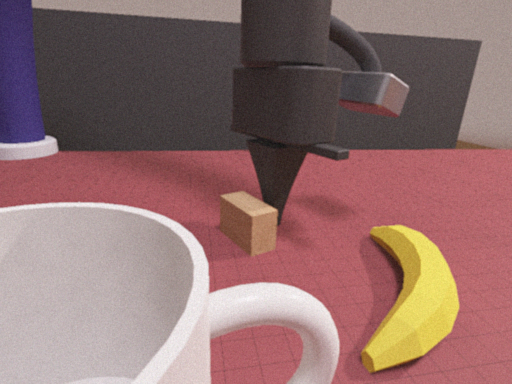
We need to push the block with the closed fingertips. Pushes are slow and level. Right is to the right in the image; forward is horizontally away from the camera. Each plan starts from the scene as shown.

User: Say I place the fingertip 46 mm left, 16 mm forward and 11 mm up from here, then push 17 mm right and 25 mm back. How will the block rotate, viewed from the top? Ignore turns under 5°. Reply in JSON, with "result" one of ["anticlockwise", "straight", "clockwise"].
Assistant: {"result": "straight"}

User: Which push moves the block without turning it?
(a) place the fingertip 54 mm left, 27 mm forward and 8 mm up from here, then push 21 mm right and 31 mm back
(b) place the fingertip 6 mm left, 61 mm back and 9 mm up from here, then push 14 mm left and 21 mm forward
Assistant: (a)

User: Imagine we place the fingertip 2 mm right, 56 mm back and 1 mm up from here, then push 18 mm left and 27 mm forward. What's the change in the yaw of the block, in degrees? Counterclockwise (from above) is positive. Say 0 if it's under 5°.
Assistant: 0

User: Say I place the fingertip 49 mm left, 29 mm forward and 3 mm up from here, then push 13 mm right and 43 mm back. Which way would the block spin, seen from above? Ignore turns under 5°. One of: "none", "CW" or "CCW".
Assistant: CCW

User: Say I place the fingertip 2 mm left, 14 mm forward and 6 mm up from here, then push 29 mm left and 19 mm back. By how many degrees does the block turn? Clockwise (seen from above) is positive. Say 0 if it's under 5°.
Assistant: -31

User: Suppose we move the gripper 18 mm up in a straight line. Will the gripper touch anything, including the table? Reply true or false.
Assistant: false

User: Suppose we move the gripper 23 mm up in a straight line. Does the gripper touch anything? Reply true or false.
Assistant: false
